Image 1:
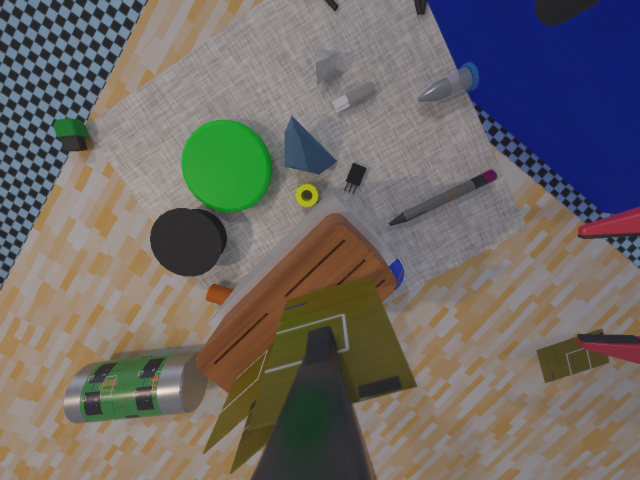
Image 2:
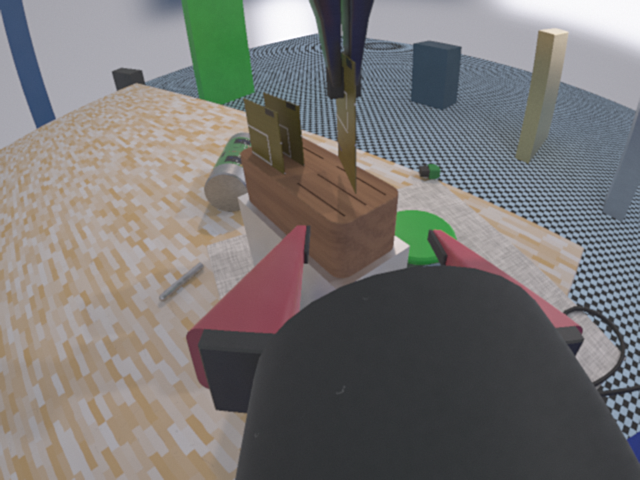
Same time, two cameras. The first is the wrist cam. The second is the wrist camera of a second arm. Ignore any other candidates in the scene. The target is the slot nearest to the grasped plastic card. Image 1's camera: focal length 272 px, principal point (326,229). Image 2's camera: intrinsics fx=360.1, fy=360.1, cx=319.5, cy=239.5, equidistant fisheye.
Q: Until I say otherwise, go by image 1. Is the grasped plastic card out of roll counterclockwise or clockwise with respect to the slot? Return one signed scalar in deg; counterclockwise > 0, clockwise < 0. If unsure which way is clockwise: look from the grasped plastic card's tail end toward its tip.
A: -28
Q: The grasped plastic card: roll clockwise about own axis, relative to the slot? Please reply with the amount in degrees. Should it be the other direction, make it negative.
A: 28
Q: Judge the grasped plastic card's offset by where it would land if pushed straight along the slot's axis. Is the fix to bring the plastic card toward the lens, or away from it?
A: Away from the lens, 5 mm.
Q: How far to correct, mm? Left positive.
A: -4 mm
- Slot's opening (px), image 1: (334,288)
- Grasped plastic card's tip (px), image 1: (328,288)
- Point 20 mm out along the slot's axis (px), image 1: (335,302)
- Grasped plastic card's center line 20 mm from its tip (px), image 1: (328,304)
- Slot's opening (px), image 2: (340,188)
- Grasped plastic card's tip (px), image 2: (346,173)
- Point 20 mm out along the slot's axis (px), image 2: (339,164)
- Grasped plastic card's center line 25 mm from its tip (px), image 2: (345,142)
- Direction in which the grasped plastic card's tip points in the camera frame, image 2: [0.06, 0.75, 0.65]
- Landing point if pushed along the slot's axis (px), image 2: (346,185)
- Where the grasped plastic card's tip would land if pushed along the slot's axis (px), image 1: (328,281)
